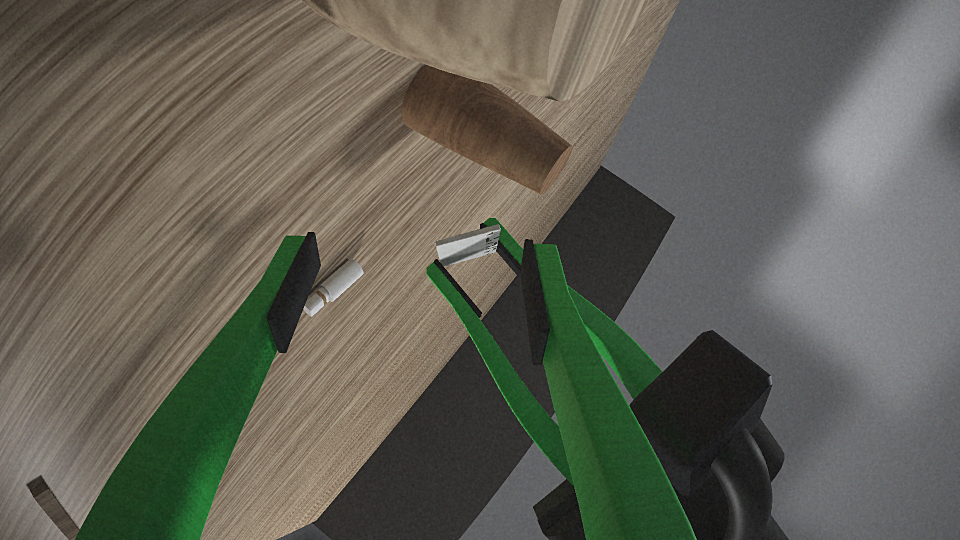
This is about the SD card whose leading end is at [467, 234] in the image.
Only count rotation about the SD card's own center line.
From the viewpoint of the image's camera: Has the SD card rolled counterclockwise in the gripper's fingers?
no
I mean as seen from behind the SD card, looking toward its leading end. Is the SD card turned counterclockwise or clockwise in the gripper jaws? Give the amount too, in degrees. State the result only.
counterclockwise, 24°
